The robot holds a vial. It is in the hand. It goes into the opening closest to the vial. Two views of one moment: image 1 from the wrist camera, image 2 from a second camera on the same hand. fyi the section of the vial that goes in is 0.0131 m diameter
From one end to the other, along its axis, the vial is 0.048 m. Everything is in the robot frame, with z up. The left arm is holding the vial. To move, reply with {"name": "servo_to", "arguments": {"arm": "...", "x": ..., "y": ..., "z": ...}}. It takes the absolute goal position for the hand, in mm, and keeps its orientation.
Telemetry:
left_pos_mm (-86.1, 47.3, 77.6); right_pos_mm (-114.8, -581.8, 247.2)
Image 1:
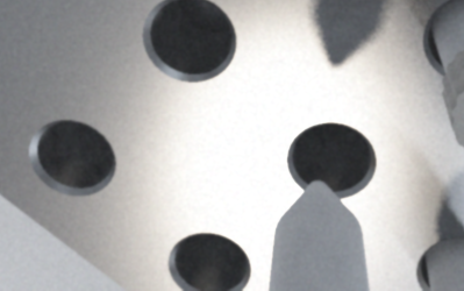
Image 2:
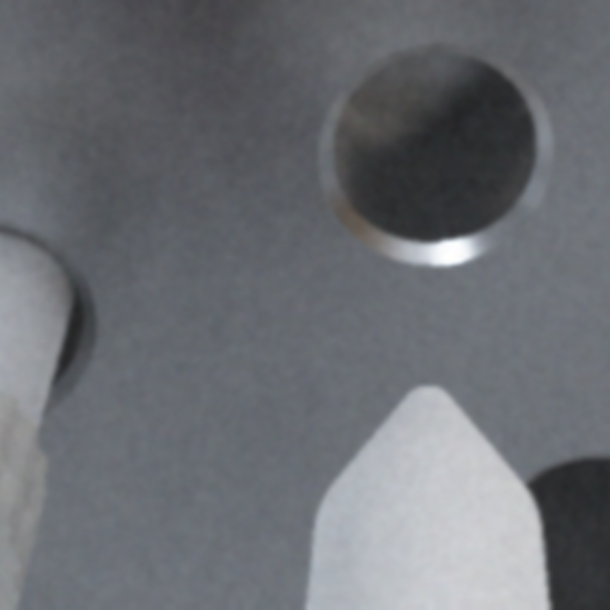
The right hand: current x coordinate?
-114.8 mm
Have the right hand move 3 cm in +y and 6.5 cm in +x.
{"name": "servo_to", "arguments": {"arm": "right", "x": -49.8, "y": -551.8, "z": 247.2}}
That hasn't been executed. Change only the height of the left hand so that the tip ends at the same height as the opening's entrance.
{"name": "servo_to", "arguments": {"arm": "left", "x": -86.1, "y": 47.3, "z": 58.4}}
